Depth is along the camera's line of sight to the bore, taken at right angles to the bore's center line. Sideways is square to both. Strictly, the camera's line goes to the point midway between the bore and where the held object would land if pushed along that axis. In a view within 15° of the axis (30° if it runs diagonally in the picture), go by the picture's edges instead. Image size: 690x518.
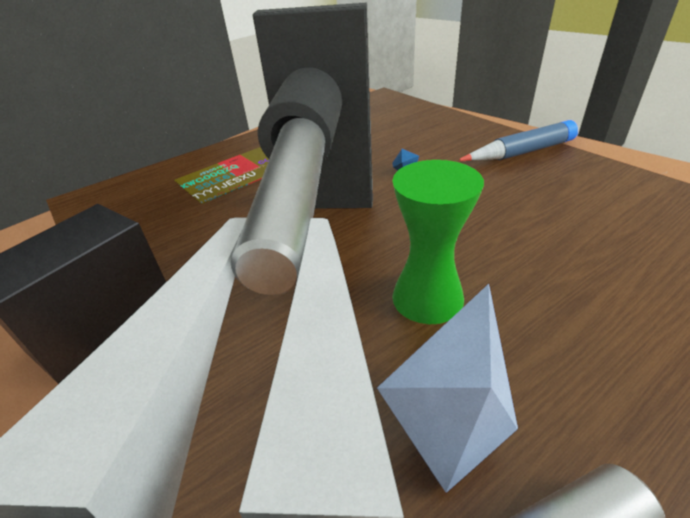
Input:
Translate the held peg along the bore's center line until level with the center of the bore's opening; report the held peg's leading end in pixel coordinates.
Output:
(302, 138)
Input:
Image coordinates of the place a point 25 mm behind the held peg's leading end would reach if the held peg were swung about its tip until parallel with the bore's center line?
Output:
(293, 162)
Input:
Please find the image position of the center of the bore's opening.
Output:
(294, 139)
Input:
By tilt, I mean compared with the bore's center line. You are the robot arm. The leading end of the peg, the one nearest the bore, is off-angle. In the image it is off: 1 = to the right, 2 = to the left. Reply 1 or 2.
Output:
2
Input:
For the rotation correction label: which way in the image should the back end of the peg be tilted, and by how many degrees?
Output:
Left, 2.6°
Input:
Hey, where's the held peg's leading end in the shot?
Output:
(302, 139)
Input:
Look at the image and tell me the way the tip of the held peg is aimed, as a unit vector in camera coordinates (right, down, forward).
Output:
[0.03, -0.63, 0.77]
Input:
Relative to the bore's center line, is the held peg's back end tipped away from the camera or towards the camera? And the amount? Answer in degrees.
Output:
Towards, 2.2°
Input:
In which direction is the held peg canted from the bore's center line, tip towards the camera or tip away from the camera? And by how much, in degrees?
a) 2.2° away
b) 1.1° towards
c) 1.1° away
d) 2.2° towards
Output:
a
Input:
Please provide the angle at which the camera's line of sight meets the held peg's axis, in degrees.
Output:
24.0°
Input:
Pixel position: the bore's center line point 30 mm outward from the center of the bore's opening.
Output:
(282, 166)
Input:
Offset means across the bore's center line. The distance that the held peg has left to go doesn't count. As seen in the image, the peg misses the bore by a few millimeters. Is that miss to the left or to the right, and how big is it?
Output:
To the right, 4 mm
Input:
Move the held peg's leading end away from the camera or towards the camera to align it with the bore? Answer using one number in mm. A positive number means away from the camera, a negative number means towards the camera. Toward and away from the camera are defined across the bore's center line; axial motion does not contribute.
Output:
2
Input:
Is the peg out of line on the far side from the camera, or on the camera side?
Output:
On the camera side, 2 mm.
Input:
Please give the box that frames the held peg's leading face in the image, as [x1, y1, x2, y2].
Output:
[283, 120, 321, 157]
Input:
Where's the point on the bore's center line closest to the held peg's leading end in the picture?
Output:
(294, 139)
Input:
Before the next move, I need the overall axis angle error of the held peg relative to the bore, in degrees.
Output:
3.4°
